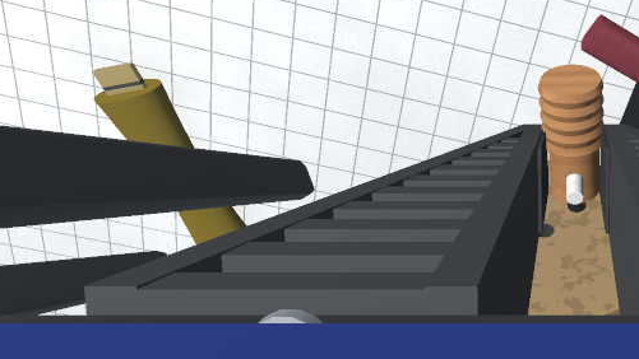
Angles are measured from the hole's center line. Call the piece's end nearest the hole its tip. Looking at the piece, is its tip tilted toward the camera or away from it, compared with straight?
away
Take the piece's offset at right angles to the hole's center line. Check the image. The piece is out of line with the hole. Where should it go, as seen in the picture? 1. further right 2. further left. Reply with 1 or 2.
2
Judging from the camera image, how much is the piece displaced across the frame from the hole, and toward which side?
7.6 mm toward the right
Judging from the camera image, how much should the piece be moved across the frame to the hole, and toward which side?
7.6 mm toward the left
